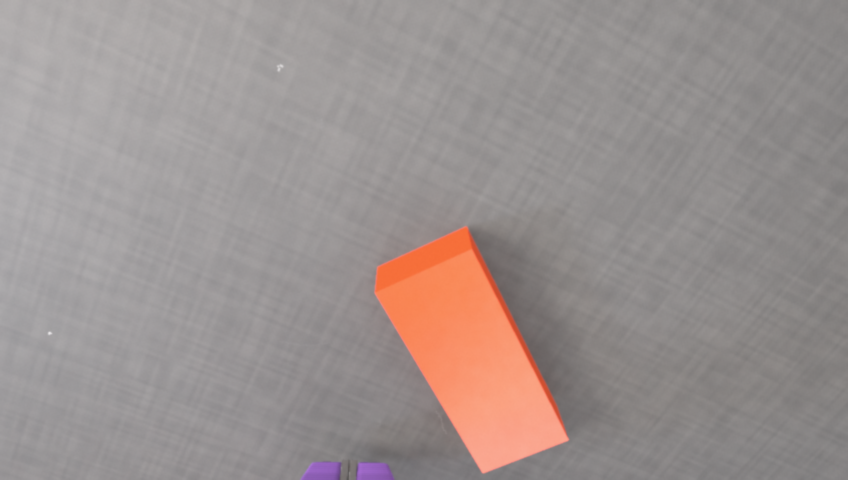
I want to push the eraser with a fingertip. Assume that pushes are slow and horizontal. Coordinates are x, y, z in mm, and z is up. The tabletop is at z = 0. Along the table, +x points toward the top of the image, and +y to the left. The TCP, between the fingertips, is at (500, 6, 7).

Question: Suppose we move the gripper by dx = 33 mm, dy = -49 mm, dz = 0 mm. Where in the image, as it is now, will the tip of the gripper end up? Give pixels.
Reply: (576, 352)

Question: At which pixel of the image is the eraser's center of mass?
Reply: (475, 355)

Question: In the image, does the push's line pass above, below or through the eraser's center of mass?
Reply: Below it

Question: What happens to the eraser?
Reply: It slides, and turns counterclockwise by about 65° (seen from above).
